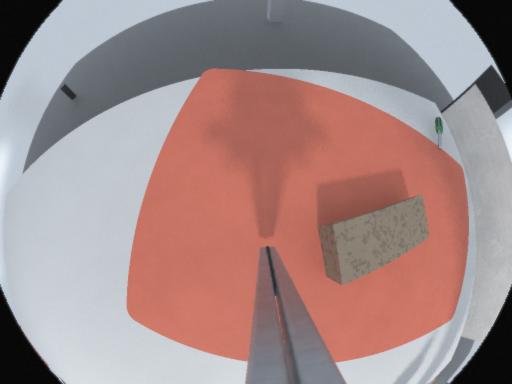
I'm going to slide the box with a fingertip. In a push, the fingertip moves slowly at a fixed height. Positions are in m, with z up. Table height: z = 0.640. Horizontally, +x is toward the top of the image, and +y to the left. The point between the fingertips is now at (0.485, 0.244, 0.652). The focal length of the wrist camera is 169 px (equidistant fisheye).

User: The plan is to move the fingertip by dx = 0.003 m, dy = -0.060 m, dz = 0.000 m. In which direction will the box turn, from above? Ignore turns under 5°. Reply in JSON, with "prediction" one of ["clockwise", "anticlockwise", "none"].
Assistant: {"prediction": "none"}
